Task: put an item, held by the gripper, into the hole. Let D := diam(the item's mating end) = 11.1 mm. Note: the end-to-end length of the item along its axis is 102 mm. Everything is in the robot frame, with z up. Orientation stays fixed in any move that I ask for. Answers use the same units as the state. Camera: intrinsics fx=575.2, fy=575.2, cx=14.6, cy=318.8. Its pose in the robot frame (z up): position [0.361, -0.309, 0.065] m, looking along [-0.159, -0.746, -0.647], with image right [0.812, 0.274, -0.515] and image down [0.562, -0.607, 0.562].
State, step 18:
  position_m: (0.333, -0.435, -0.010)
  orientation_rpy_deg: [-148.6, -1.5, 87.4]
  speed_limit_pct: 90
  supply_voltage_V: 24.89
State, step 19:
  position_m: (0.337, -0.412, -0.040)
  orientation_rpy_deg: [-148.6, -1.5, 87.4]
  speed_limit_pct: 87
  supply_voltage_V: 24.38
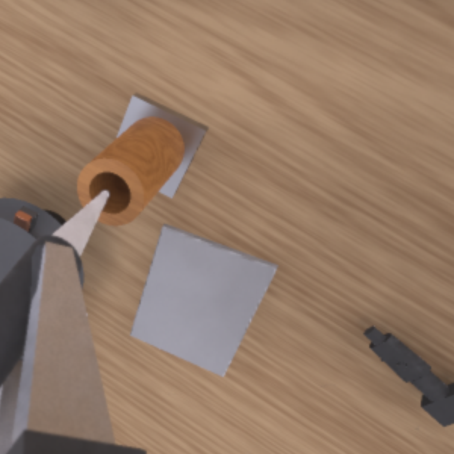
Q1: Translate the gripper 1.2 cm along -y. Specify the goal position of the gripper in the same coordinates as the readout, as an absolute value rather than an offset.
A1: (0.337, -0.424, -0.040)
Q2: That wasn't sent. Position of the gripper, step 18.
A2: (0.333, -0.435, -0.010)
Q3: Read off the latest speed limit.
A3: 87%
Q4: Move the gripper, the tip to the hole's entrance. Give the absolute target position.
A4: (0.338, -0.413, -0.042)
